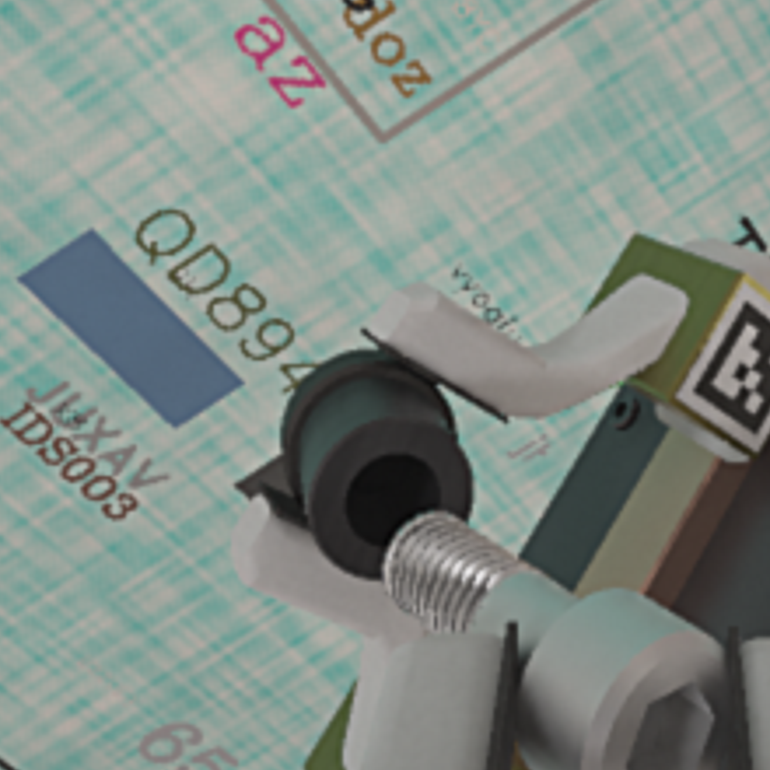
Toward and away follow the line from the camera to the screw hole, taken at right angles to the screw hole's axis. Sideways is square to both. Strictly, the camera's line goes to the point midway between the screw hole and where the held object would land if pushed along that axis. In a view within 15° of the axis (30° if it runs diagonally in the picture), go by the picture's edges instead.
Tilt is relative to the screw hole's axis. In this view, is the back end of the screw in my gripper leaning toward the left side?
No
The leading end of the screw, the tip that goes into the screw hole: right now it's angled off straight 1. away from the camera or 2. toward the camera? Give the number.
2
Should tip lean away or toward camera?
away
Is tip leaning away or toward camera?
toward
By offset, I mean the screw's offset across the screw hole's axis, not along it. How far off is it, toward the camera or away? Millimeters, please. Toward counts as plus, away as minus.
-1.2 mm
